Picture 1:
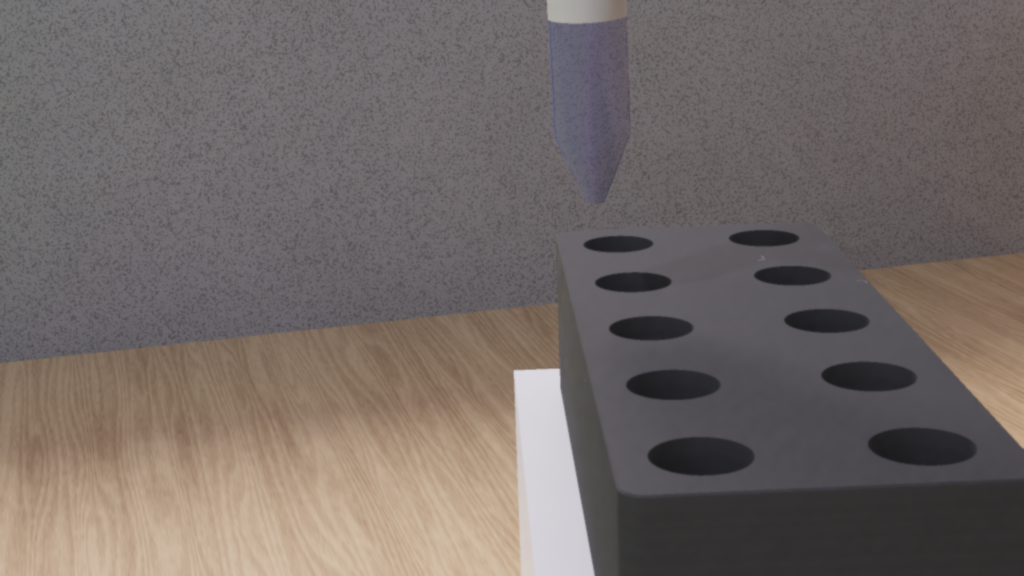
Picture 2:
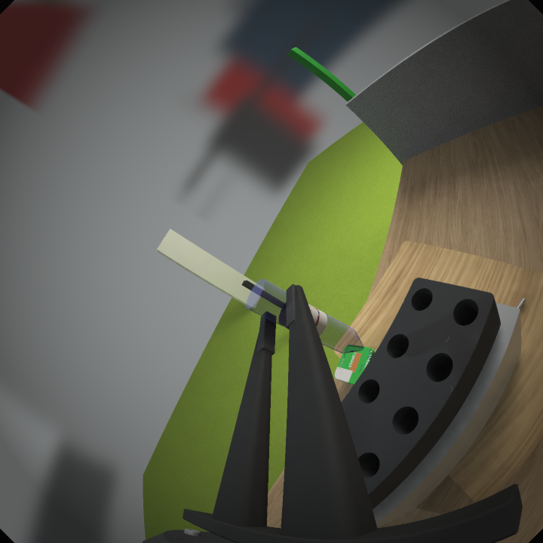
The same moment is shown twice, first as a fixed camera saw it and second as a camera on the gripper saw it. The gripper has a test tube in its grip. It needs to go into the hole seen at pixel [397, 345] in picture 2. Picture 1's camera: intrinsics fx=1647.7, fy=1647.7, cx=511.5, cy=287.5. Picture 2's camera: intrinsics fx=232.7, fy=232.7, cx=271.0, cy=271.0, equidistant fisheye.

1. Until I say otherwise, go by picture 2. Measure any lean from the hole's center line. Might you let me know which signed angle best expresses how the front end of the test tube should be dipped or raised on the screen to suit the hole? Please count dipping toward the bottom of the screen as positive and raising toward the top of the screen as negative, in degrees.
+3°
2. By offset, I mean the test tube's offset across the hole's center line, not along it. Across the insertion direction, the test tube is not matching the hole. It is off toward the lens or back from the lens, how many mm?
Back from the lens, 9.1 mm.
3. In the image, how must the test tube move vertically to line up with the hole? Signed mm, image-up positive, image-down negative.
+14.2 mm
